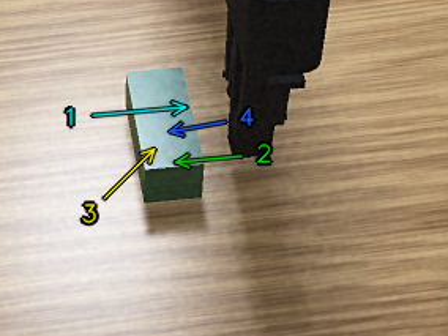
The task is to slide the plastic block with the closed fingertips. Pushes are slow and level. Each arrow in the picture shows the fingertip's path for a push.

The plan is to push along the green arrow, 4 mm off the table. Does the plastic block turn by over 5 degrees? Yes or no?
Yes

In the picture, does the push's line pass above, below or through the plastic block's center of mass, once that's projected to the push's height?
Below it

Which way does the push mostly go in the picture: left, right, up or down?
left
